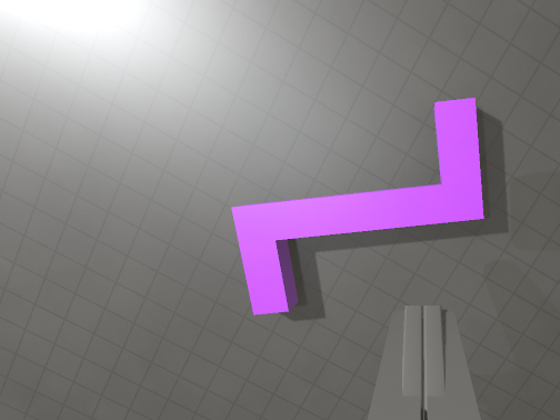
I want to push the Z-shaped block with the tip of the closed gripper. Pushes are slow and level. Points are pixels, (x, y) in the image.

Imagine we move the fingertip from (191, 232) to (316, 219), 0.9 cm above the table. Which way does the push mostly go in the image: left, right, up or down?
right

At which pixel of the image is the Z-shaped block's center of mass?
(360, 211)

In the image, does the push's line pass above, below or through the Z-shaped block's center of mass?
Through it

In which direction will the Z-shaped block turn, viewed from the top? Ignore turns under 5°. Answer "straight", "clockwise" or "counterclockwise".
straight
